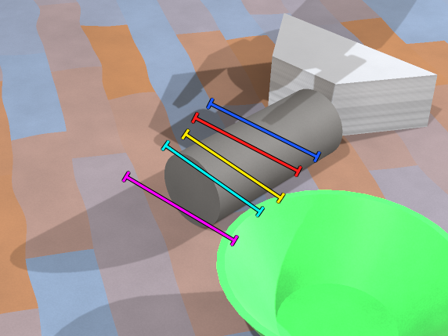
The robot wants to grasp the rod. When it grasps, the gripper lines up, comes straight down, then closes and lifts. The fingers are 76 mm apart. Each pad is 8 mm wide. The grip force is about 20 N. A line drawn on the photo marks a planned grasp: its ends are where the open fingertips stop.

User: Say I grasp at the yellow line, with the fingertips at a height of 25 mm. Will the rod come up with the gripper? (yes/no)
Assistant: yes
